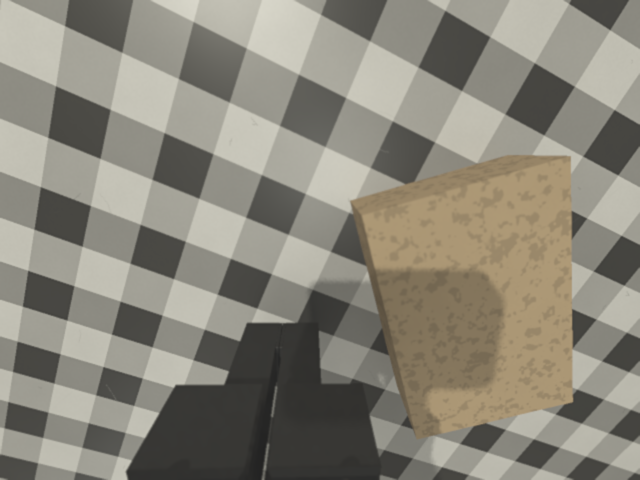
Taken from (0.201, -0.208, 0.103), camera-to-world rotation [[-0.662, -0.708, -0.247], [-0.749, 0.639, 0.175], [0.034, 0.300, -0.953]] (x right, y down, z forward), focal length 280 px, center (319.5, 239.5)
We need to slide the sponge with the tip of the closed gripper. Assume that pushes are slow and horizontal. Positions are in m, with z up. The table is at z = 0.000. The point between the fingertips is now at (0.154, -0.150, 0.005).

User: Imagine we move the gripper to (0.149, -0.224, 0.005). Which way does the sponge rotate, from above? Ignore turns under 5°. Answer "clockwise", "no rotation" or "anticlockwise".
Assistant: clockwise

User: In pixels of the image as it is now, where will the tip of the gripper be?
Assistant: (435, 231)

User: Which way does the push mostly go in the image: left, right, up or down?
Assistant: right

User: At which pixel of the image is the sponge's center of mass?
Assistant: (461, 301)

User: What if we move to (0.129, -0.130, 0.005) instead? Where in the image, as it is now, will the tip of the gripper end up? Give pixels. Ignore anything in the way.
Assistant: (288, 401)

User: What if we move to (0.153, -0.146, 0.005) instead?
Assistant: (276, 346)
